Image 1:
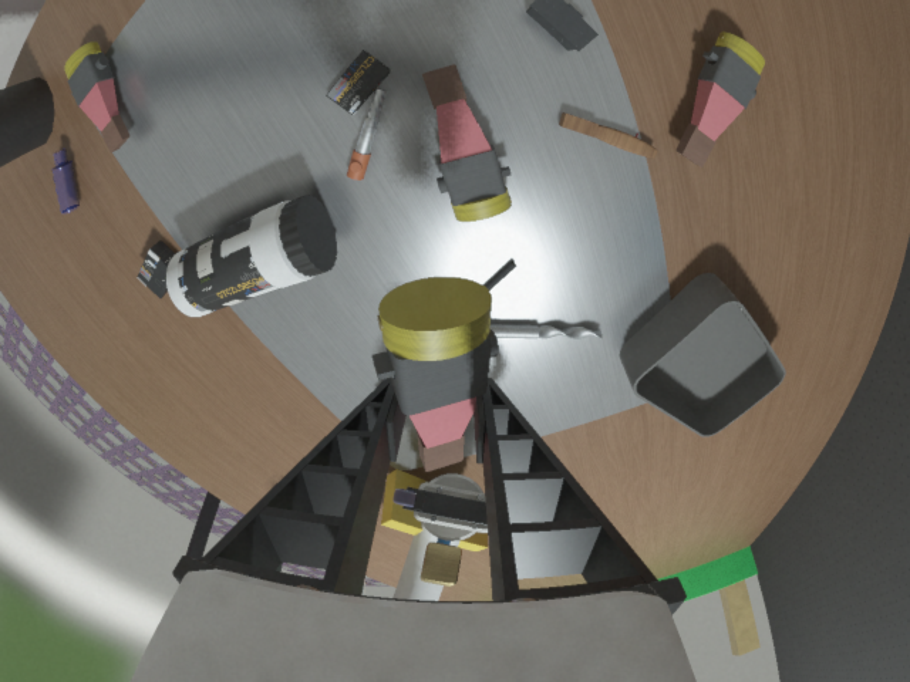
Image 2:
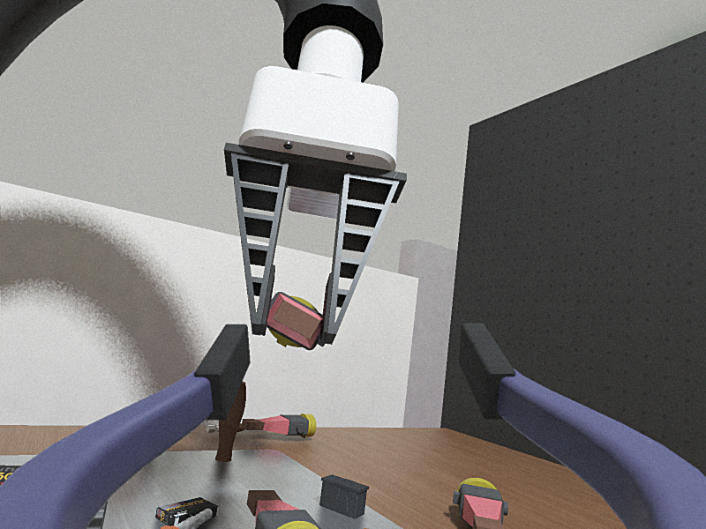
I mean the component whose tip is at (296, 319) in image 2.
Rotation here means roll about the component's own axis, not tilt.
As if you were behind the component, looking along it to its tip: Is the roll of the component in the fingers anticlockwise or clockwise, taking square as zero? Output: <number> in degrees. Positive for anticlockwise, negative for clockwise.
22
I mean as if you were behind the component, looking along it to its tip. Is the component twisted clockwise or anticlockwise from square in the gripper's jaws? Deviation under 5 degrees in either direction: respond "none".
anticlockwise
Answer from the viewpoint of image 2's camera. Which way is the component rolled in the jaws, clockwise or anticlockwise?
clockwise
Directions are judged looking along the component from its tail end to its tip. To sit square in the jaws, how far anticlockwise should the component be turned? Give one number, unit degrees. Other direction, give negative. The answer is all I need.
-22
